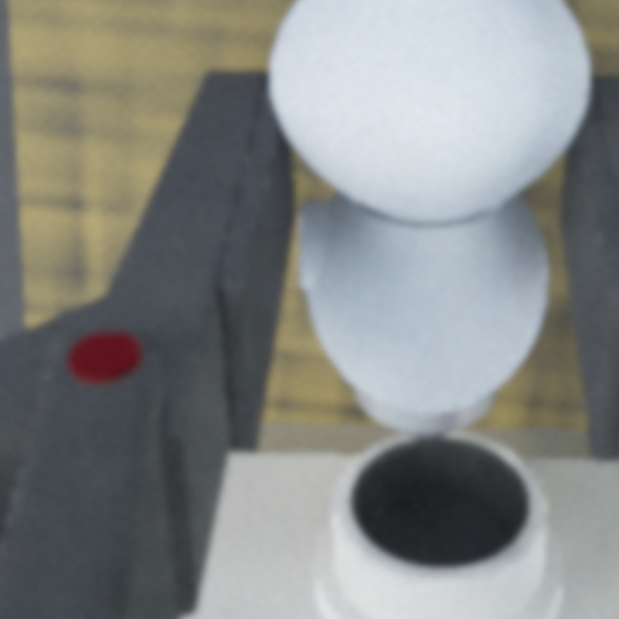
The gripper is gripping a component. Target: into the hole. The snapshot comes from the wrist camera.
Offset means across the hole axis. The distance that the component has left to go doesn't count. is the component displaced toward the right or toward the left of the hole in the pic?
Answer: toward the left
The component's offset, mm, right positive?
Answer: -1.6 mm
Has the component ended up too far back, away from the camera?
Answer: Yes
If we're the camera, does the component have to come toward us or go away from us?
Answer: toward us
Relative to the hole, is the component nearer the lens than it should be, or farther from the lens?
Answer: Farther
